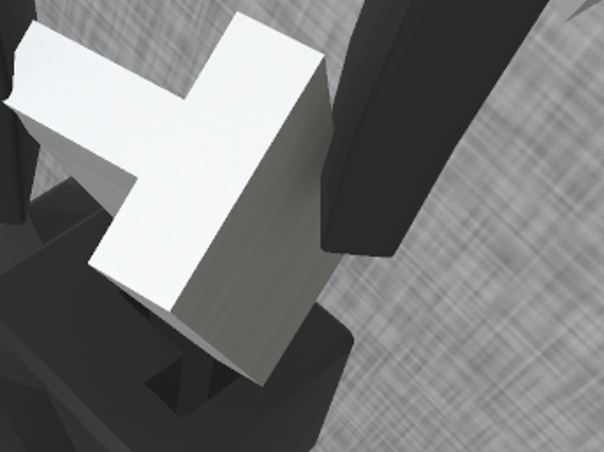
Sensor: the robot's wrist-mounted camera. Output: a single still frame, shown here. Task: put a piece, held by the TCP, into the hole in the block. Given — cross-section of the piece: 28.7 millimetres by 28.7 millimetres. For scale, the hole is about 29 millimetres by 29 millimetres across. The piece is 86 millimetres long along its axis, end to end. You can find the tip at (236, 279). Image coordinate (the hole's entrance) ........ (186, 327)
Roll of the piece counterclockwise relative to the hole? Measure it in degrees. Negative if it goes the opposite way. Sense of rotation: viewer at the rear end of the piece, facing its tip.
14
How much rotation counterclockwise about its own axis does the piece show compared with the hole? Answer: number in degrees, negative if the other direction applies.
14
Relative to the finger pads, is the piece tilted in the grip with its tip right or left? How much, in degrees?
Right, 12 degrees
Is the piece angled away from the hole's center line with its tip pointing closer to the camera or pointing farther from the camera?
Farther
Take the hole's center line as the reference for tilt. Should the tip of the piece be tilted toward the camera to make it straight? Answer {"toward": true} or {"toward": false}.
{"toward": true}
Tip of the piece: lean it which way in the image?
Left
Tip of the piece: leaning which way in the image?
Right
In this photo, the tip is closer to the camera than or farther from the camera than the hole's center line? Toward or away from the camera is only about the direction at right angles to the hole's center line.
Farther
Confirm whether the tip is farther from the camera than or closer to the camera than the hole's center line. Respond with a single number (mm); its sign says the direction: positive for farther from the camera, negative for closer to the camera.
5.2
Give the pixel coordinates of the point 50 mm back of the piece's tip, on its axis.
(187, 209)
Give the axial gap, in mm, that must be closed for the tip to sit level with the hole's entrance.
9.7 mm
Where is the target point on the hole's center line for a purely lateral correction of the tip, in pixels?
(190, 295)
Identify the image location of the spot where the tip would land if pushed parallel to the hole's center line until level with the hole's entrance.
(230, 311)
